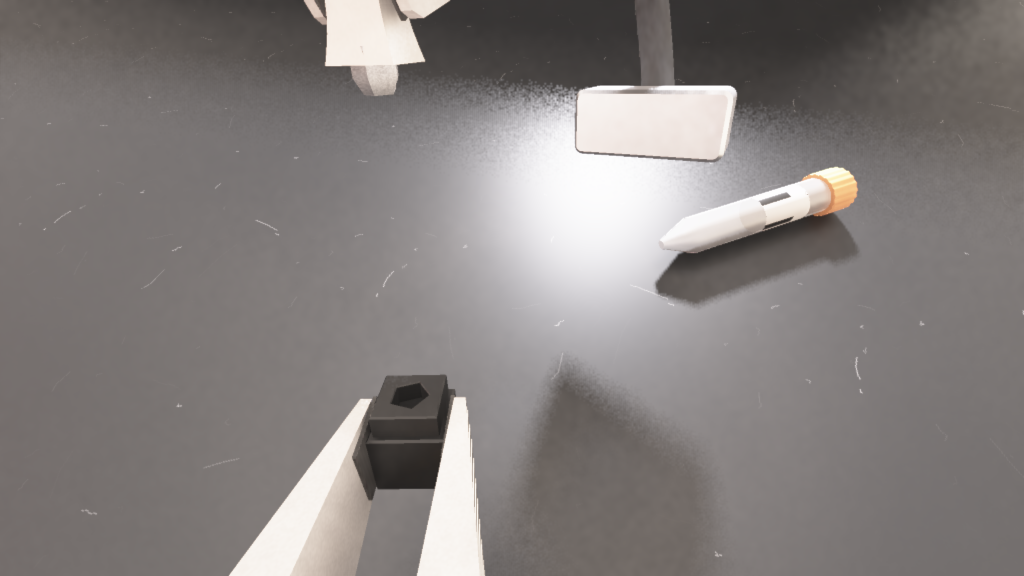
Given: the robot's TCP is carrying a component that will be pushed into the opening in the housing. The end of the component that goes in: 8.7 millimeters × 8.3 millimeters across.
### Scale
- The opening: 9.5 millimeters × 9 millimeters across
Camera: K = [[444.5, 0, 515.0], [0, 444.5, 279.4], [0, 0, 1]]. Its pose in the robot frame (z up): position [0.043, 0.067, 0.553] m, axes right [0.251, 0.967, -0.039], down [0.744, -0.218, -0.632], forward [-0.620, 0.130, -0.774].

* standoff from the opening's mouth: 70 mm
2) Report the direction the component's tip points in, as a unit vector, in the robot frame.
[0.36, -0.09, -0.93]
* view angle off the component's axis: 85°
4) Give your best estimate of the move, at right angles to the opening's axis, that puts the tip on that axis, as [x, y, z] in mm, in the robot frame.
[4.7, -4.4, 2.4]
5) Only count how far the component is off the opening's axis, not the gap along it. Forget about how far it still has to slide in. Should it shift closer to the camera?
Yes
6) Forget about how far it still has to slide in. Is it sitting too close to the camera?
No
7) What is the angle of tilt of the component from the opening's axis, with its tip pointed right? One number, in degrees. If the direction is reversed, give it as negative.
1
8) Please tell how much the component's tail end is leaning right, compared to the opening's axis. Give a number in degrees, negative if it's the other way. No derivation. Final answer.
-1
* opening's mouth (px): (409, 394)
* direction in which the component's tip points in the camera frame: [0.04, 0.87, 0.48]
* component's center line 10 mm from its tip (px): (370, 34)
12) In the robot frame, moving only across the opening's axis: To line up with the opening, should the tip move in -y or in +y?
-y
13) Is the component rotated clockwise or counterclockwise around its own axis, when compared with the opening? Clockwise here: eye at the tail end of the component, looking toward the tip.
clockwise
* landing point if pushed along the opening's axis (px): (426, 378)
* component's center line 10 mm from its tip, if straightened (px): (371, 34)
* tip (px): (380, 94)
